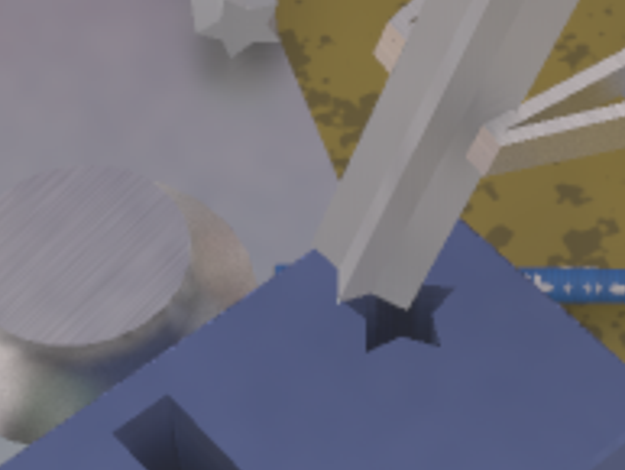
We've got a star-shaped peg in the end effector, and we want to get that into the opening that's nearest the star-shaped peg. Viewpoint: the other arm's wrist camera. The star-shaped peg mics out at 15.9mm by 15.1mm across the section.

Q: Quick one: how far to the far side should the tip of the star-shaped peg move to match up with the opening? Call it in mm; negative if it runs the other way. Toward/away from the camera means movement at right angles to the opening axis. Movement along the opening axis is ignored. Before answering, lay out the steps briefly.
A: Tip at (368, 265), opening at (398, 307)
Gap along the axis ≈ 15.0 mm
Pushed straight in, it lands at (370, 328)
Its miss has a component of 19.9 px to the near side
Scale that way ≈ 5.78 px/mm
Offset = 19.9 / 5.78 = 3.4 mm
=> 3.4
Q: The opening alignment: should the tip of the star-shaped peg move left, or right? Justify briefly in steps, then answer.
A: Tip at (368, 265), opening at (398, 307)
Gap along the axis ≈ 15.0 mm
Pushed straight in, it lands at (370, 328)
Its miss has a component of 28.0 px left
Scale that way ≈ 7.04 px/mm
Offset = 28.0 / 7.04 = 4.0 mm
=> right
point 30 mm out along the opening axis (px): (396, 175)
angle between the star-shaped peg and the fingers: 90°
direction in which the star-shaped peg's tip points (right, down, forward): [-0.27, 0.56, 0.78]
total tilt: 18°
